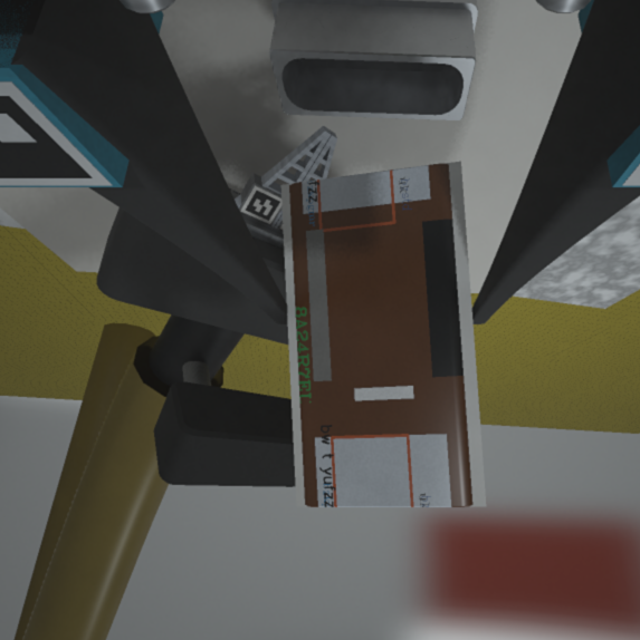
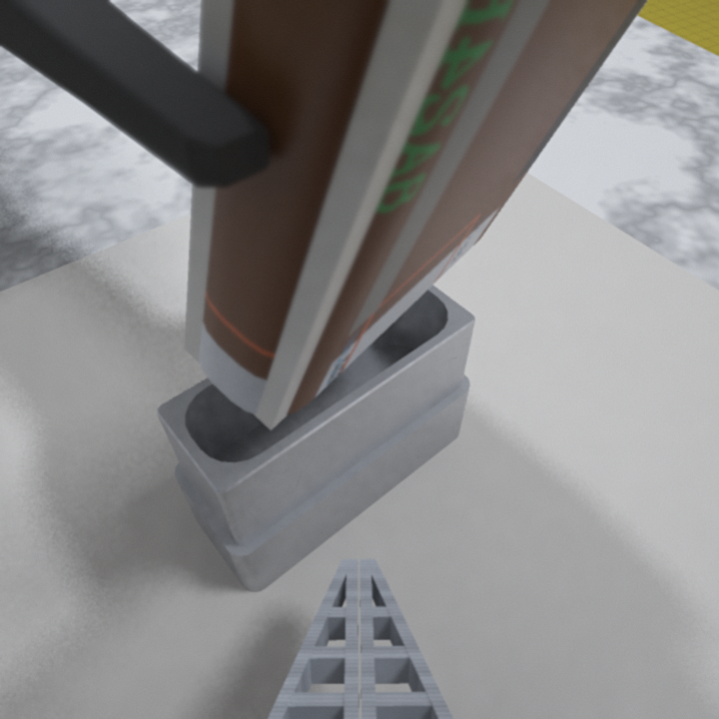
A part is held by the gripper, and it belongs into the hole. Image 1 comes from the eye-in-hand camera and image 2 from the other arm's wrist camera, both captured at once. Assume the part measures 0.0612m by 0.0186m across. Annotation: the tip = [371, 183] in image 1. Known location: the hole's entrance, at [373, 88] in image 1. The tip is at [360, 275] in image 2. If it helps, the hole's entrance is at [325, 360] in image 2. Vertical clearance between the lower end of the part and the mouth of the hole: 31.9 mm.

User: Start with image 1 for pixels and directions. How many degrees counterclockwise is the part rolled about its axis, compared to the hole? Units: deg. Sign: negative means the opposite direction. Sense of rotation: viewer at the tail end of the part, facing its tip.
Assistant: 12
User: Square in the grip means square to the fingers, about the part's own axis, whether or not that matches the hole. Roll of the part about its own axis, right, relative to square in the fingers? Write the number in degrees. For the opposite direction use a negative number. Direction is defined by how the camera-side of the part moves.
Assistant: -10
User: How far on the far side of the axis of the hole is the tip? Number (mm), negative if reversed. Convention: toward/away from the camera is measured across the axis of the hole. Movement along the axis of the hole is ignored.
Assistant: 11.3
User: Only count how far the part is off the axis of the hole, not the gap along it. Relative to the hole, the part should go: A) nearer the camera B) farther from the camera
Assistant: A
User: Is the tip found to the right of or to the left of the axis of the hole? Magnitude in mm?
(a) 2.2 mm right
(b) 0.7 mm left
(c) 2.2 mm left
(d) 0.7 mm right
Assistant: d
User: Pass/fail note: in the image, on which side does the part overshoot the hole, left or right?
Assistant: Right
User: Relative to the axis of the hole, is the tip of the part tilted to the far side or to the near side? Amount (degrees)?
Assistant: Near side, 18°
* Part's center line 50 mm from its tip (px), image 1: [380, 327]
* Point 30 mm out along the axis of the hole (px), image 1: [370, 154]
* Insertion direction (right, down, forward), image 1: [0.02, -0.93, 0.37]
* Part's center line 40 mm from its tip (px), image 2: [462, 57]
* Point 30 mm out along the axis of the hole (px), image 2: [317, 249]
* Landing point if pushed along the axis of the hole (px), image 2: [361, 392]
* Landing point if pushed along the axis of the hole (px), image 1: [374, 116]
